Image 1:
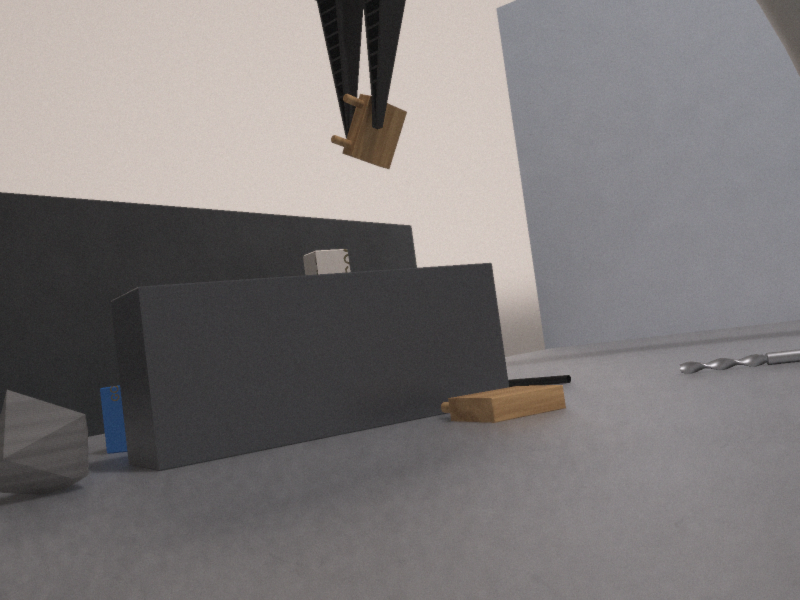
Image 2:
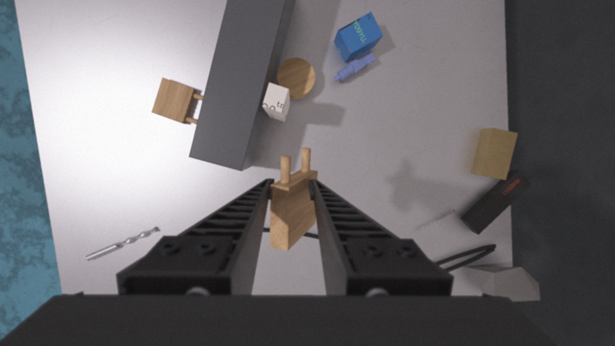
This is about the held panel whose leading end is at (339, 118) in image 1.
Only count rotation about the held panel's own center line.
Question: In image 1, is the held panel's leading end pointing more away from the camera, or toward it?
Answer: toward
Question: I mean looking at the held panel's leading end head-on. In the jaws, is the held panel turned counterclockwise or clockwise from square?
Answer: clockwise
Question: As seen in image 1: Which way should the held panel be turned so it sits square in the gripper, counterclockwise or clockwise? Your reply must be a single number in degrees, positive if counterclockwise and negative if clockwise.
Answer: 25.3
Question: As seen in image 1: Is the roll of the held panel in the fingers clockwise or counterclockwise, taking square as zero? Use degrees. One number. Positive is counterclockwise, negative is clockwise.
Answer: -25.3
